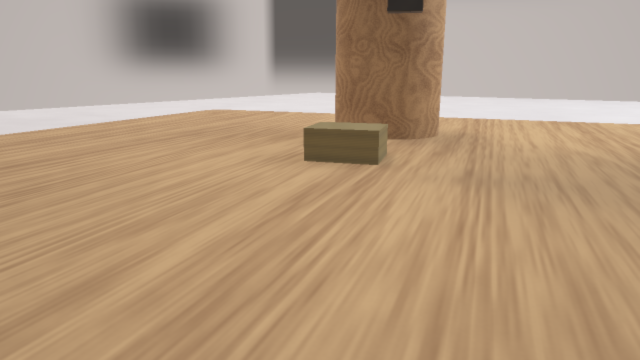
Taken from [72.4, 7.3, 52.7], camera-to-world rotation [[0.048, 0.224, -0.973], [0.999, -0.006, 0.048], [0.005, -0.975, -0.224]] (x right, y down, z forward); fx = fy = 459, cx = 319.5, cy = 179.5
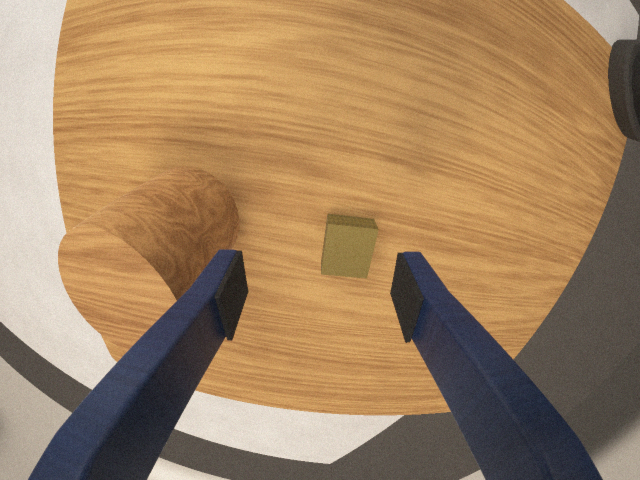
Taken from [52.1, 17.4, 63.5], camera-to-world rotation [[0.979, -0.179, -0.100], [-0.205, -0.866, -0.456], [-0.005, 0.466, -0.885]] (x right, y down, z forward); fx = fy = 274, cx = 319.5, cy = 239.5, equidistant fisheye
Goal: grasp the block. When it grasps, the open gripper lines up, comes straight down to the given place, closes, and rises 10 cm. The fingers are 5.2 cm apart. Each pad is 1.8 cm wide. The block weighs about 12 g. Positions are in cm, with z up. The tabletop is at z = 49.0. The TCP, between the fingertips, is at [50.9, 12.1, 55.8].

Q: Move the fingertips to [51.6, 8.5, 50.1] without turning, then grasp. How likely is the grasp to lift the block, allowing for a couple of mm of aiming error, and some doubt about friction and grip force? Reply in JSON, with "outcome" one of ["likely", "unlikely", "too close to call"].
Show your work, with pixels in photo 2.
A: Open fingertips: [300, 264] and [387, 265]
Their height above the table: 1.1 cm
Way in: clear.
The fingers overlap it by 0.3 cm from their tips.
Width at the pads: 2.8 cm
Once gripped, the pads press on it head-on.
Weight: about 12 g
Center of mass: [347, 246], 1.0 cm horizontally from the middle of where it's gripped
The pads can hold that.
Answer: {"outcome": "likely"}

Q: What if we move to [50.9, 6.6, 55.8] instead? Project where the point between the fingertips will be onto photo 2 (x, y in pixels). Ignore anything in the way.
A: [343, 367]

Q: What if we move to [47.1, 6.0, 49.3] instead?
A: [283, 299]
